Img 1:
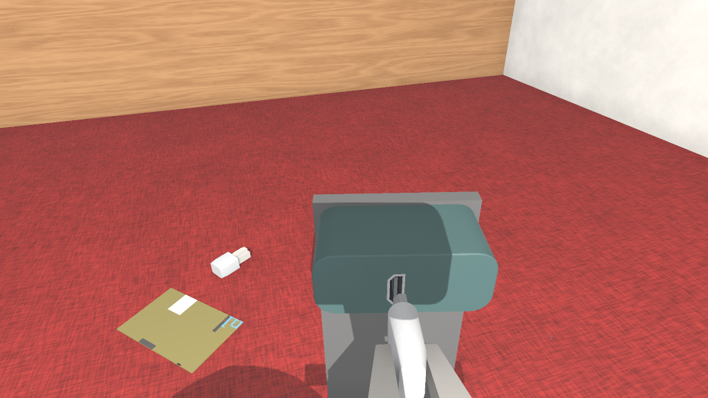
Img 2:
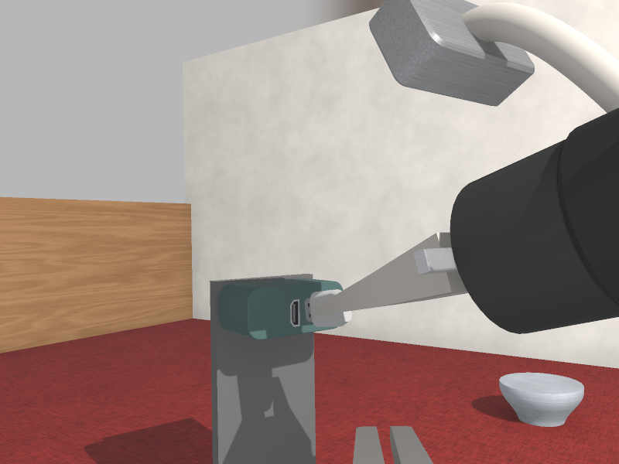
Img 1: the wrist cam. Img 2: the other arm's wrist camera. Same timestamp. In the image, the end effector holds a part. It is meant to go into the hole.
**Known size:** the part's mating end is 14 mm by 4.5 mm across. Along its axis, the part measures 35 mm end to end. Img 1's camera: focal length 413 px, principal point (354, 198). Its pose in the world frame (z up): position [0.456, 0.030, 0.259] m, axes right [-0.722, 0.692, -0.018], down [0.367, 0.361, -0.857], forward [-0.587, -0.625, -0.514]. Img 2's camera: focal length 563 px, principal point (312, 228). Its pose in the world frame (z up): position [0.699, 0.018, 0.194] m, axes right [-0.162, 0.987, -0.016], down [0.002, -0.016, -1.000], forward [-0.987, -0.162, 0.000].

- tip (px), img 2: (308, 310)
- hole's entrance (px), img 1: (395, 289)
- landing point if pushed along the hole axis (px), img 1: (395, 283)
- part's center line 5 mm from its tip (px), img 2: (313, 309)
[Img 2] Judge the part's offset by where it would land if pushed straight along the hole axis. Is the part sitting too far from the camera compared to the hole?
No
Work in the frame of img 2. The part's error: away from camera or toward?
Toward the camera.
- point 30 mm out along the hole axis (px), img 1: (404, 352)
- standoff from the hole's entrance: 13.7 mm
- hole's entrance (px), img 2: (295, 313)
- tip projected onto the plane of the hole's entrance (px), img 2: (294, 307)
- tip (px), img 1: (399, 309)
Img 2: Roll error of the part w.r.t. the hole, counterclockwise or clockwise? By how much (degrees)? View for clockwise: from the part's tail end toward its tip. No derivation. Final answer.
0.1 degrees counterclockwise
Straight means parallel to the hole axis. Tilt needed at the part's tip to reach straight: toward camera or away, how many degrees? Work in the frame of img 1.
Toward, 8.4°
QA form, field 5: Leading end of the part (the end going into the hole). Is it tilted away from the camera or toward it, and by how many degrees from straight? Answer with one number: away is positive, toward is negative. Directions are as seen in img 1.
8.4°
